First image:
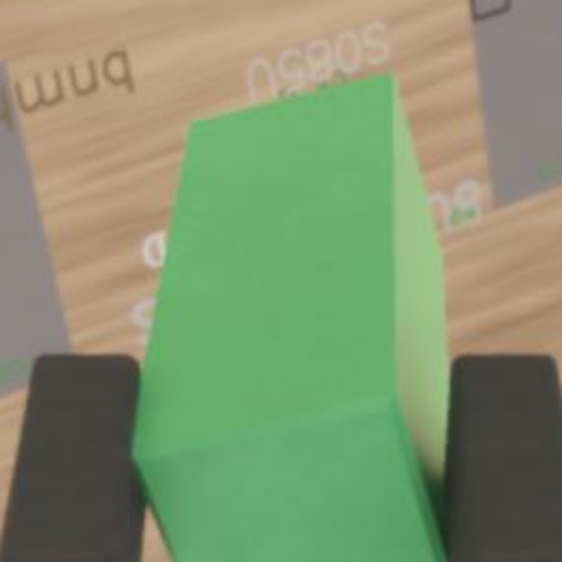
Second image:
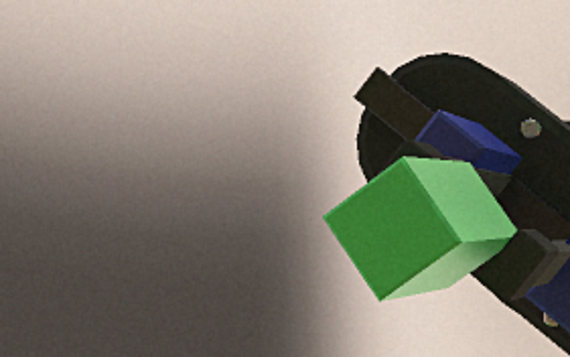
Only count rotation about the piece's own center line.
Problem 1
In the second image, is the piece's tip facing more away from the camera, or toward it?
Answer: Toward
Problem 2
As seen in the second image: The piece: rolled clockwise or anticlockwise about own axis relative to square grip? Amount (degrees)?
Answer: Clockwise, 16°
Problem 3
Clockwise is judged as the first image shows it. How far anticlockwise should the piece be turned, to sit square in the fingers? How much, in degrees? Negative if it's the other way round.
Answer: -16
